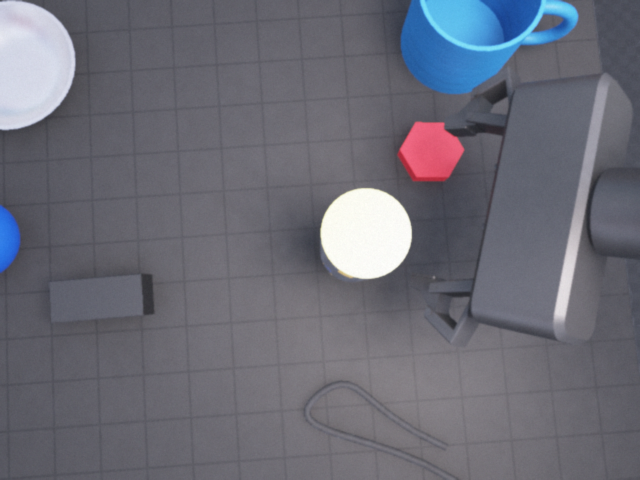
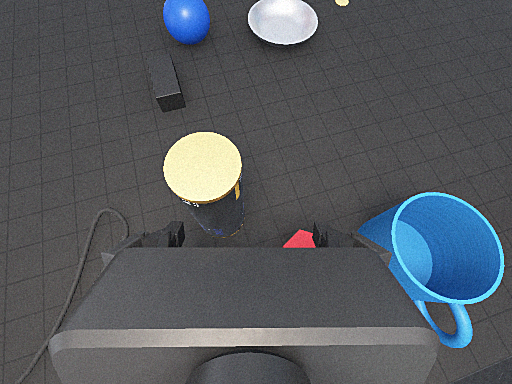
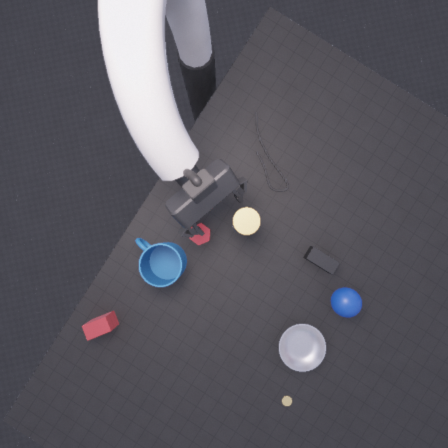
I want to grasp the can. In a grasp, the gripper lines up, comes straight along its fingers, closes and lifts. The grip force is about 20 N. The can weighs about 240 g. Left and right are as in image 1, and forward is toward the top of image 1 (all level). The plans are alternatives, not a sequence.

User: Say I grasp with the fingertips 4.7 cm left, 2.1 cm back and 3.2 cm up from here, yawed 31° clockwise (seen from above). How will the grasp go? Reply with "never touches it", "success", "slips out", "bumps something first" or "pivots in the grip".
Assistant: never touches it

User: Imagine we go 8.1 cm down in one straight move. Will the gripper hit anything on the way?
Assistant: No

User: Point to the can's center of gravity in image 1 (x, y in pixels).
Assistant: [357, 243]
